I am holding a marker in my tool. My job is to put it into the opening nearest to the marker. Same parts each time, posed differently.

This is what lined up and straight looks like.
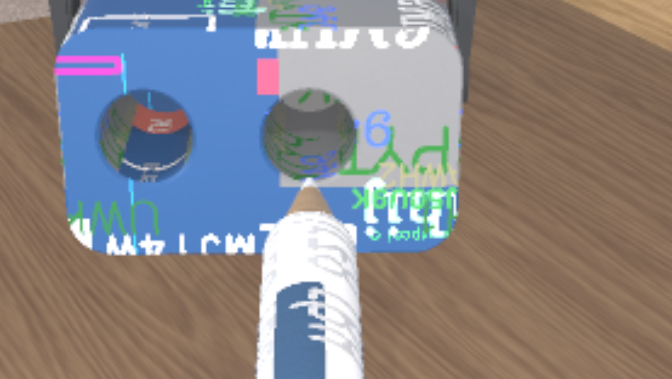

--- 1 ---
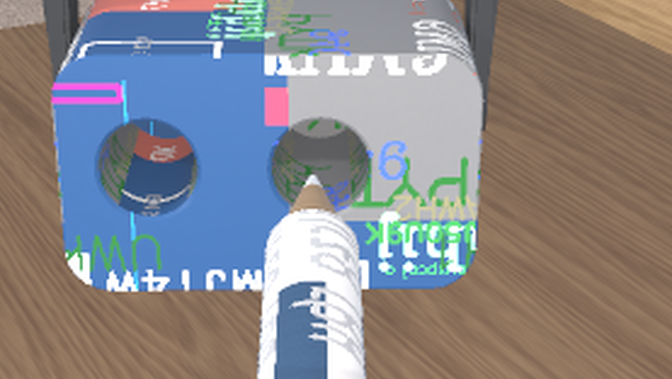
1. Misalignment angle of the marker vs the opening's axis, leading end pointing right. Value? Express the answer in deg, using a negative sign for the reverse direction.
0

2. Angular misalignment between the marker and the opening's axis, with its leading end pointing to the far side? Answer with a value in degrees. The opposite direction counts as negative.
0
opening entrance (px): (320, 169)
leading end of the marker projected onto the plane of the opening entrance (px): (312, 169)
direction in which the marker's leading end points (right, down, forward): [0.00, -0.51, 0.86]

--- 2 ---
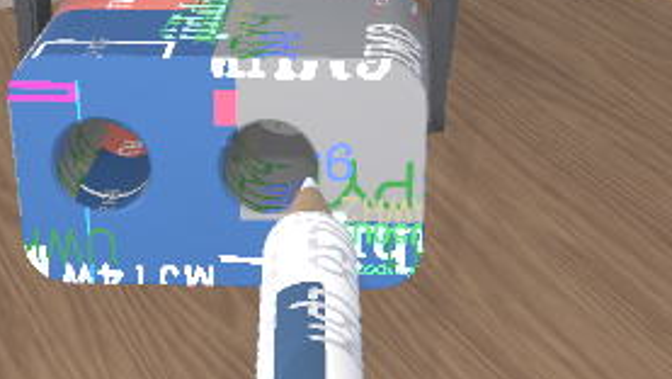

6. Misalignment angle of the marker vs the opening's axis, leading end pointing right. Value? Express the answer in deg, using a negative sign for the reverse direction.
-3

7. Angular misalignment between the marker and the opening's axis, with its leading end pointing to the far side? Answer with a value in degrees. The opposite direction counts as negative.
2
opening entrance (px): (269, 169)
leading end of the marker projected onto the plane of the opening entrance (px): (313, 160)
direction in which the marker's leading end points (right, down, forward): [-0.01, -0.51, 0.86]

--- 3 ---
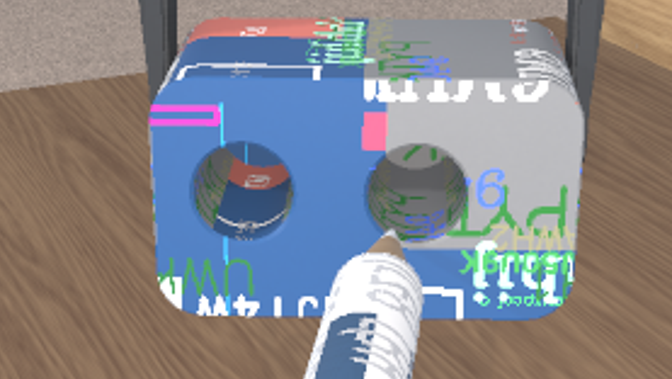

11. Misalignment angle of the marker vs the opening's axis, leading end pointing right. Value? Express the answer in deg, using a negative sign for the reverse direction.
3

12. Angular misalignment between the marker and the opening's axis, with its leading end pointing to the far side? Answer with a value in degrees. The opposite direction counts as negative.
2
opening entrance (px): (417, 196)
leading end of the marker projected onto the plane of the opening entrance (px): (391, 233)
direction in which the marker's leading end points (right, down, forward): [0.11, -0.44, 0.89]

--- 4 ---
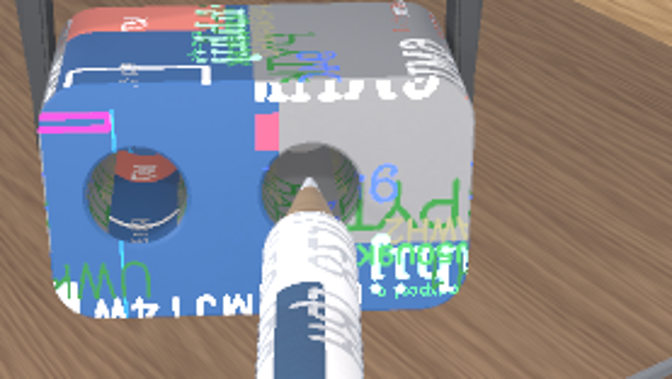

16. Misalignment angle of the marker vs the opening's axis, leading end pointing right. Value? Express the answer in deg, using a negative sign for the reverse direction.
3

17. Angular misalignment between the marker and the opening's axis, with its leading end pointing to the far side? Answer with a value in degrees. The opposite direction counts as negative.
2
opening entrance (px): (312, 193)
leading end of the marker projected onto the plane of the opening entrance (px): (309, 180)
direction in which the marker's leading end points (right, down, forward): [-0.01, -0.51, 0.86]

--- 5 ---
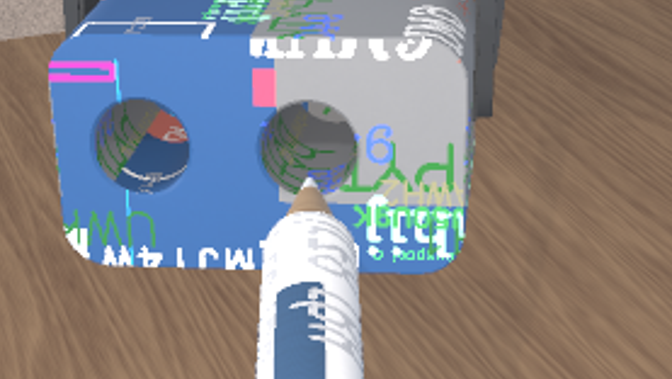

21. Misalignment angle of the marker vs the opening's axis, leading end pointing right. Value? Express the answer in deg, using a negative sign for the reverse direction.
-7

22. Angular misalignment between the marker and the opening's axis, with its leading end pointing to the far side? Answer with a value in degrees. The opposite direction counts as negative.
3
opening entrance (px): (308, 151)
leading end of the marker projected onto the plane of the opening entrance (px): (316, 162)
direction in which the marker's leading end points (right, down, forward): [-0.01, -0.51, 0.86]

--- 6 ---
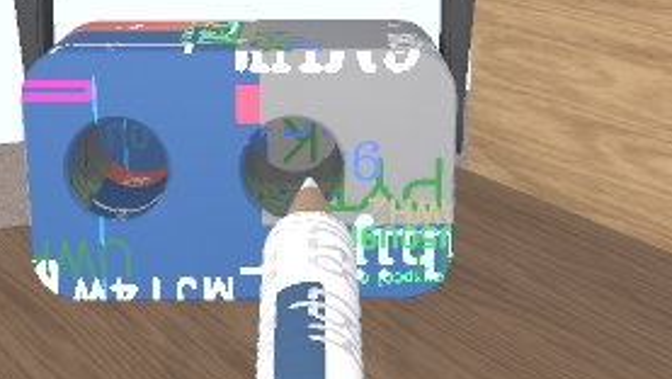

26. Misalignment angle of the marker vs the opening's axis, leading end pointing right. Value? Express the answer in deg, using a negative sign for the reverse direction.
0

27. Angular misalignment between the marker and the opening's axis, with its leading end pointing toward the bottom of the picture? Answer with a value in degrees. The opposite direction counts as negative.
-8
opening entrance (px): (293, 170)
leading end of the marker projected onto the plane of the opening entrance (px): (309, 180)
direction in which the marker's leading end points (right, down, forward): [-0.01, -0.51, 0.86]

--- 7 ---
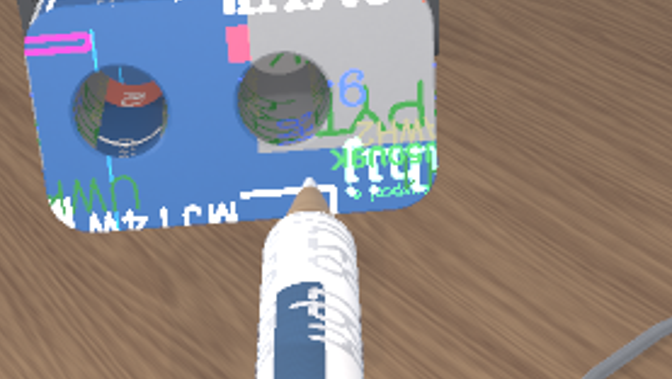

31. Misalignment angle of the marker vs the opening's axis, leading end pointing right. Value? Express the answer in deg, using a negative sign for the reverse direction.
2

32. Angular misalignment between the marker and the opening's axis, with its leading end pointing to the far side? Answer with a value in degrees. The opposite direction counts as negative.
2
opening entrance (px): (284, 101)
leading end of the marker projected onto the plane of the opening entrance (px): (304, 129)
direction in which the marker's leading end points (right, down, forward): [-0.01, -0.51, 0.86]
